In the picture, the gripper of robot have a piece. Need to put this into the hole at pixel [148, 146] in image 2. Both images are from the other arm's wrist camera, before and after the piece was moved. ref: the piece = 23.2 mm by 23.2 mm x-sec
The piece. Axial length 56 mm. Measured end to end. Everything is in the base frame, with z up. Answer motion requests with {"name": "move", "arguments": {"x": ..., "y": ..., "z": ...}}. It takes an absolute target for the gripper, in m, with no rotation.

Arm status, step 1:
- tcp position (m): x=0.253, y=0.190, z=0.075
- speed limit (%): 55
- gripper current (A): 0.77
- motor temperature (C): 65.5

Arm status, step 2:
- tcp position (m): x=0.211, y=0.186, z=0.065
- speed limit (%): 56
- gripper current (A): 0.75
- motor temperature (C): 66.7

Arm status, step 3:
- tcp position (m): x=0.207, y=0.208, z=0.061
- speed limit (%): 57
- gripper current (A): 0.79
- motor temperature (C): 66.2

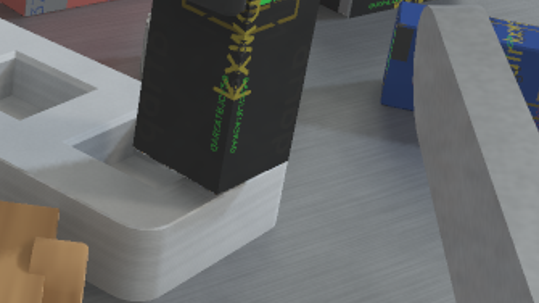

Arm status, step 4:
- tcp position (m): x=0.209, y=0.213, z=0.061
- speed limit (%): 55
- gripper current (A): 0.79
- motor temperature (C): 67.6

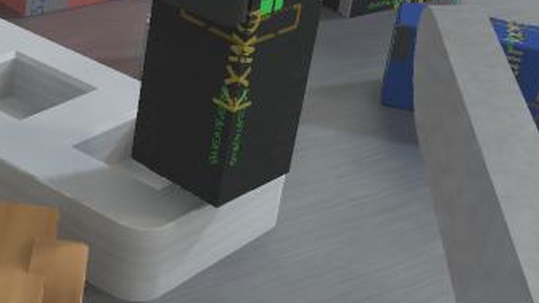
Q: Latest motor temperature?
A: 67.6 C
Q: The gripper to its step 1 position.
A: {"name": "move", "arguments": {"x": 0.253, "y": 0.190, "z": 0.075}}
